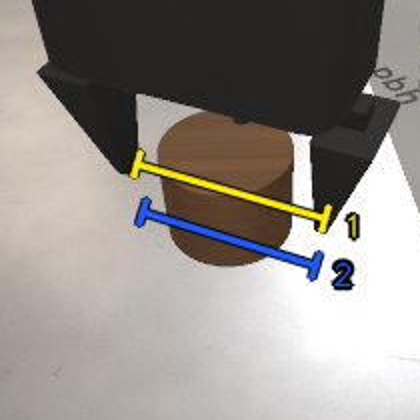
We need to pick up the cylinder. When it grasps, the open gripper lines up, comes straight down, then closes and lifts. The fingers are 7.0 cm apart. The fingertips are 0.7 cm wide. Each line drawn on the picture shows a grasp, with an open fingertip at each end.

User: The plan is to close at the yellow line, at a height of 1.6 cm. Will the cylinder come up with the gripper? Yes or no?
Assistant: Yes
